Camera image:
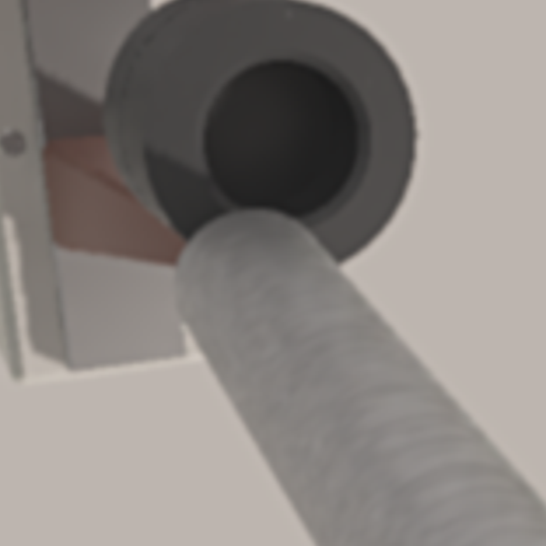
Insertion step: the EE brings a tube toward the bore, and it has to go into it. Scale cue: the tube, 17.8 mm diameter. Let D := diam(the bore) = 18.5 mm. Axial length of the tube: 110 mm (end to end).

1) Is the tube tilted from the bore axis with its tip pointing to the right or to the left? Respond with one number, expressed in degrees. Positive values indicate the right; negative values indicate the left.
1.5
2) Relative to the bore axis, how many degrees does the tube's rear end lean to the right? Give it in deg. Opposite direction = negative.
-1.5
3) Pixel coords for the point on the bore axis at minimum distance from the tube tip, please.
[289, 144]
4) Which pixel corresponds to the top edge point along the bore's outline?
[280, 60]
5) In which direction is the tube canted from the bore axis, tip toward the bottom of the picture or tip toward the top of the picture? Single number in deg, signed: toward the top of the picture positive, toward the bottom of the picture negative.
6.9
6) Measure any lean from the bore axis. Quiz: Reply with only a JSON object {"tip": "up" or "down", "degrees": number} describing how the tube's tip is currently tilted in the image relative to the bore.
{"tip": "up", "degrees": 6.9}
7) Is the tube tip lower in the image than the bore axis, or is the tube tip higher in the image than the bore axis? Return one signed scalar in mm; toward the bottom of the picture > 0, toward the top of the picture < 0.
15.6
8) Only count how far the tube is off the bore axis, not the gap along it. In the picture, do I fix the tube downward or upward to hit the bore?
Fix it upward in the picture.
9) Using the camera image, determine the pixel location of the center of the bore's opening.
[285, 142]
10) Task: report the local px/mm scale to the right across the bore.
8.6
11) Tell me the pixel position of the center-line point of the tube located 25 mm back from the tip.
[312, 367]
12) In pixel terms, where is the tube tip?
[251, 283]
